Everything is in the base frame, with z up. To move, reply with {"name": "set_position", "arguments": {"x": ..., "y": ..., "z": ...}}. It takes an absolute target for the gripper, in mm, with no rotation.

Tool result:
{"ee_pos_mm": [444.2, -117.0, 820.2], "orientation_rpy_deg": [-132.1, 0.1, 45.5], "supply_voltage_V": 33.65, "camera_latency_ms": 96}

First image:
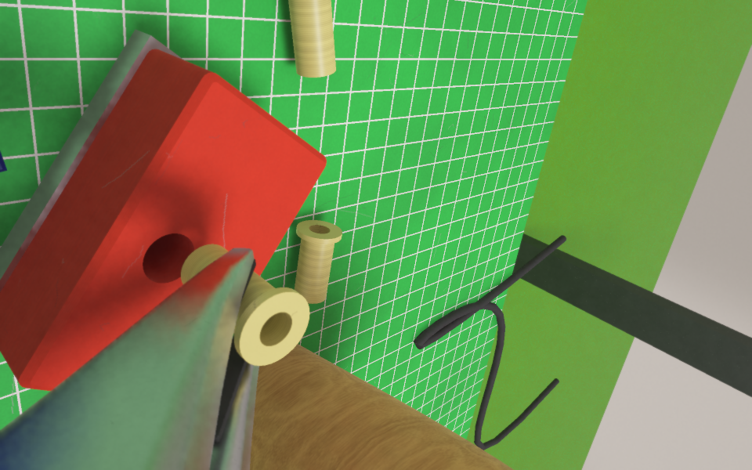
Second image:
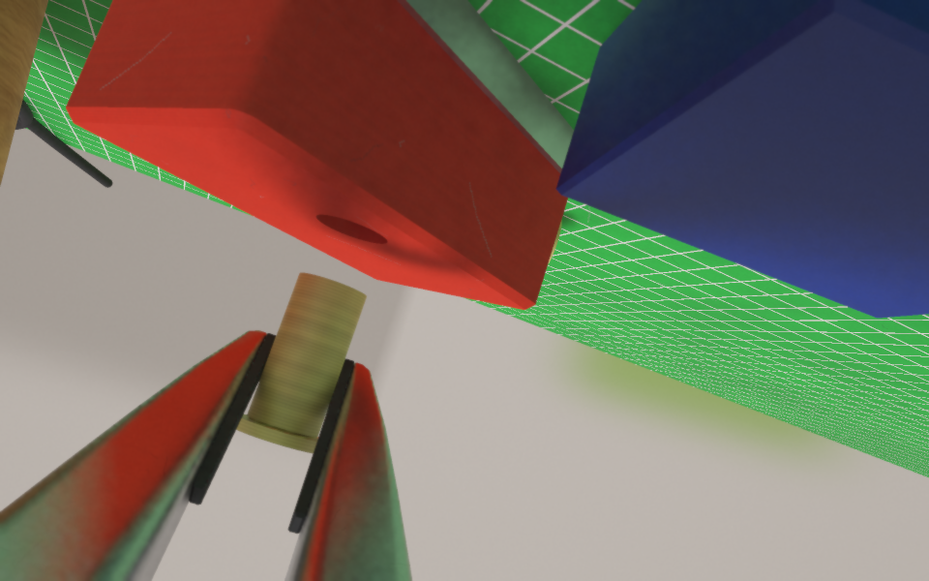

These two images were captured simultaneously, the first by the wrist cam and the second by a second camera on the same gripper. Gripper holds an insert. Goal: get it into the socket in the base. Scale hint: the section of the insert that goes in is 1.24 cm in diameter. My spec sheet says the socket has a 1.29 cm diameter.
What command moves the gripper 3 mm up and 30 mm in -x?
{"name": "set_position", "arguments": {"x": 414.2, "y": -117.0, "z": 823.2}}
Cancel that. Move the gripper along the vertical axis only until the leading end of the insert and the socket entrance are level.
{"name": "set_position", "arguments": {"x": 444.2, "y": -117.0, "z": 810.5}}
